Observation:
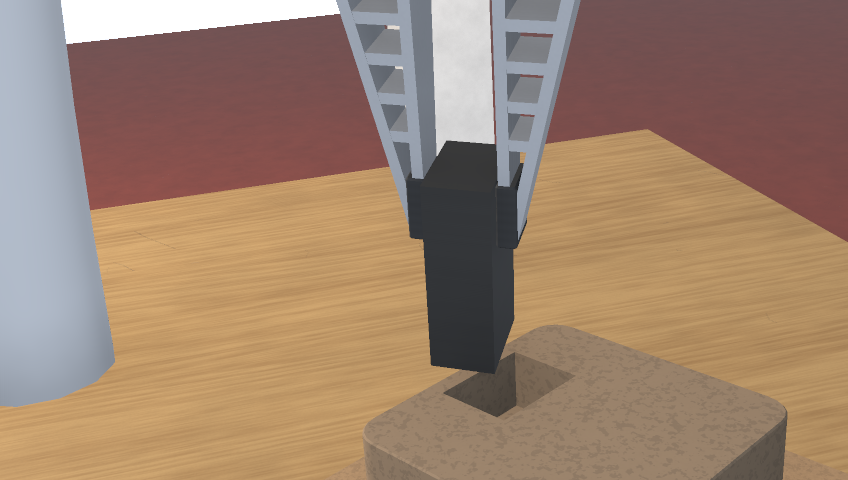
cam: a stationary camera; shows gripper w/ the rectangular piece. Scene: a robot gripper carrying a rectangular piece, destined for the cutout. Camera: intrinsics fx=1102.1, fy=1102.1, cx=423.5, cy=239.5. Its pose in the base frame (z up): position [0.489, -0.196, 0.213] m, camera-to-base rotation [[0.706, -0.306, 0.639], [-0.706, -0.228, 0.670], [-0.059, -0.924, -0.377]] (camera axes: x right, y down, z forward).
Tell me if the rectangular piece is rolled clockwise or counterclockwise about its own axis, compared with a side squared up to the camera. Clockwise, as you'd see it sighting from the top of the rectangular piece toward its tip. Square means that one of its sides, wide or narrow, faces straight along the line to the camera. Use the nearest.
clockwise
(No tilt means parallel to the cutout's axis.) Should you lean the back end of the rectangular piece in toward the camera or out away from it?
away
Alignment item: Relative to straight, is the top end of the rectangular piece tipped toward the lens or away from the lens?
The top end is tipped 9° toward the lens.
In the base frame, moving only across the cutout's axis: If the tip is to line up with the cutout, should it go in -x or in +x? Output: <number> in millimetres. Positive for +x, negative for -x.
-7.9
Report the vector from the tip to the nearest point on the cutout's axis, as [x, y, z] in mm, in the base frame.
[-7.9, -19.7, 0.0]
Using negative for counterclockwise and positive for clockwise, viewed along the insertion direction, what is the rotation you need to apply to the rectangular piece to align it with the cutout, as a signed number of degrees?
+29°
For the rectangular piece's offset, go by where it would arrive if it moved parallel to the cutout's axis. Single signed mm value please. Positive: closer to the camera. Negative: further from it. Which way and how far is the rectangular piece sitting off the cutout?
-19.2
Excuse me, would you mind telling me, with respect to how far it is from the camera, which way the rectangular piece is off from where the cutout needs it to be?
Too far from the camera
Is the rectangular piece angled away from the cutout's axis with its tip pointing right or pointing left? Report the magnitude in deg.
left, 1°
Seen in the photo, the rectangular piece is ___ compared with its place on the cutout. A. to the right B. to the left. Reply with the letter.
B
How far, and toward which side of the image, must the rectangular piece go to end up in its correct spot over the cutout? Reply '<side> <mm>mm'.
right 9.0mm
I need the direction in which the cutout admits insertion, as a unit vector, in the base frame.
[0.00, 0.00, -1.00]
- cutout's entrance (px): (509, 384)
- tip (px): (473, 341)
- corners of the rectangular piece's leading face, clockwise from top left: (454, 312), (514, 319), (494, 374), (430, 365)
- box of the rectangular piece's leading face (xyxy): [430, 312, 514, 374]
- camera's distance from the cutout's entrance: 28.6 cm
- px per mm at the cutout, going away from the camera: 2.0
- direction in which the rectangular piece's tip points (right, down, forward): [0.05, 0.85, 0.52]
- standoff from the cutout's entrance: 2.5 mm
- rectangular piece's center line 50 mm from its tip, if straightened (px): (465, 167)
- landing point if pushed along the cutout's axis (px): (474, 350)
